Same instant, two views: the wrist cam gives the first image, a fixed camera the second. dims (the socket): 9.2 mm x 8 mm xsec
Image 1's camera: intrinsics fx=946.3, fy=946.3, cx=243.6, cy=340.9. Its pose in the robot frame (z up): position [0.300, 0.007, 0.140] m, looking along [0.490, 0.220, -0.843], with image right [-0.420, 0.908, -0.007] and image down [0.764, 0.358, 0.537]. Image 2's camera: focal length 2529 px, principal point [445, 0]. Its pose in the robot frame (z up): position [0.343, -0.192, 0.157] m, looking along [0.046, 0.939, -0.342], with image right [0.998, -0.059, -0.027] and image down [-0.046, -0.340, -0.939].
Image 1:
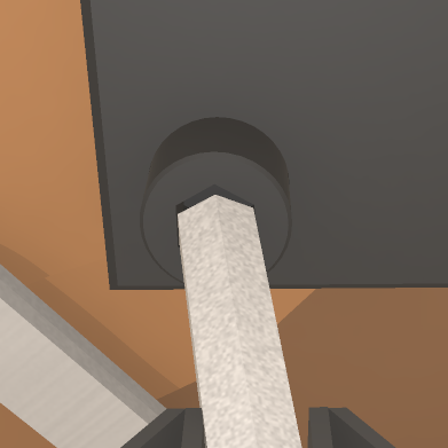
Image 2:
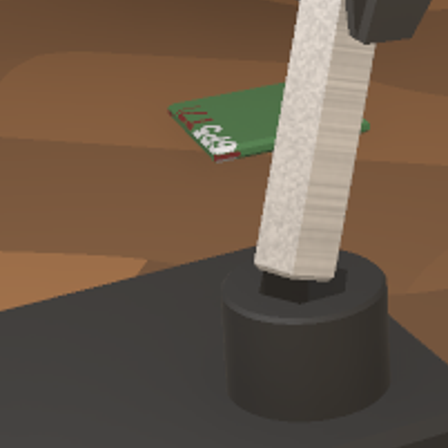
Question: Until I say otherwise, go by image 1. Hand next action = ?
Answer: Tilt the held driver bit's tail end 9 degrees to the left and 17 degrees nearer to the camera, pivoting on its tip. Shift the held driver bit 1 mm further from the camera. Then push it straight in.

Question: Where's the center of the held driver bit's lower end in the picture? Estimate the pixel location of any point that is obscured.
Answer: [215, 223]

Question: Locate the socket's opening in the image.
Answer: [215, 226]

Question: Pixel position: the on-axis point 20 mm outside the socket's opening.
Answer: [208, 329]

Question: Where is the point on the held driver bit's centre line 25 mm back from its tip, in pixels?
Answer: [248, 428]

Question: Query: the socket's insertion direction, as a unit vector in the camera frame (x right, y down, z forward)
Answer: [0.01, -0.54, 0.84]

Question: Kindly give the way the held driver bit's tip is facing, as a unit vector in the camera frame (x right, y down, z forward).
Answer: [-0.13, -0.76, 0.63]

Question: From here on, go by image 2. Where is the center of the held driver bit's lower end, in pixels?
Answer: [294, 271]

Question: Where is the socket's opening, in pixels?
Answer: [303, 281]

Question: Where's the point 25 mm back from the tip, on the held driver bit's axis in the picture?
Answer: [341, 6]

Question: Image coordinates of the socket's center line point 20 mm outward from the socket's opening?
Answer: [293, 81]

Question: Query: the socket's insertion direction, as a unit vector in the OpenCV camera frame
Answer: [0.03, 0.94, 0.34]

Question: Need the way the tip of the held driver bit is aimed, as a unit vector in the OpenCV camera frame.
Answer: [-0.18, 0.98, 0.07]

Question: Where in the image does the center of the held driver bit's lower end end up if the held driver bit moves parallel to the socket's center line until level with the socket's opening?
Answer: [294, 284]

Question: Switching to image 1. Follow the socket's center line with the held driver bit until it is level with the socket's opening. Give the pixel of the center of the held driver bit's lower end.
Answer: [215, 218]

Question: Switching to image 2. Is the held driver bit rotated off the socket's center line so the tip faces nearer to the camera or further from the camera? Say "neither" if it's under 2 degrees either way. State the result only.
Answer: Nearer

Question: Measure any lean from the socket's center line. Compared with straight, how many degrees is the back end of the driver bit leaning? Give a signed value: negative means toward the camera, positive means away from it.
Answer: +15°
